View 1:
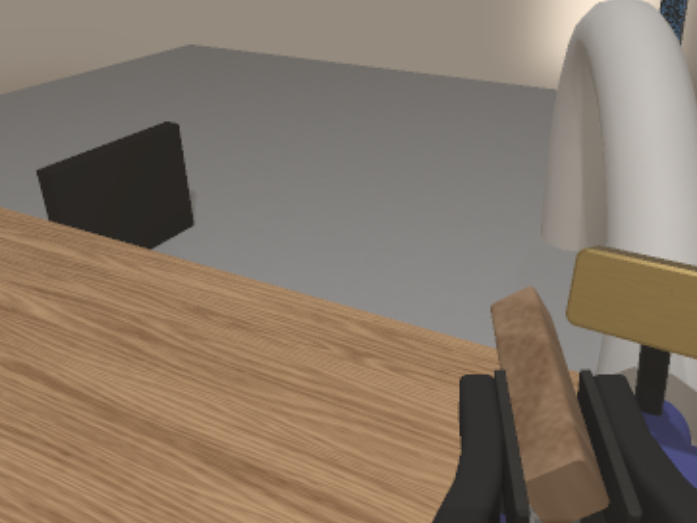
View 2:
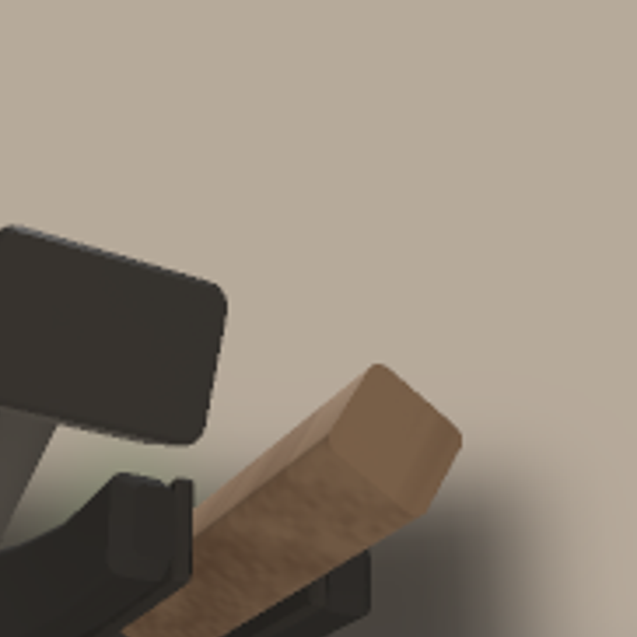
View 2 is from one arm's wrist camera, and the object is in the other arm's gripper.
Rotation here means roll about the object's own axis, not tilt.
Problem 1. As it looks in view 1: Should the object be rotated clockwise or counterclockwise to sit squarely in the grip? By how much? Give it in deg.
30 degrees clockwise

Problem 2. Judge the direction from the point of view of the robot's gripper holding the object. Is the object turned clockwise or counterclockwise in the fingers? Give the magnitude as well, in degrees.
30 degrees counterclockwise

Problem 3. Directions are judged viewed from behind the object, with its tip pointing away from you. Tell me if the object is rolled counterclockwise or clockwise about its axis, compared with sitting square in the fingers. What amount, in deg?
30 degrees counterclockwise
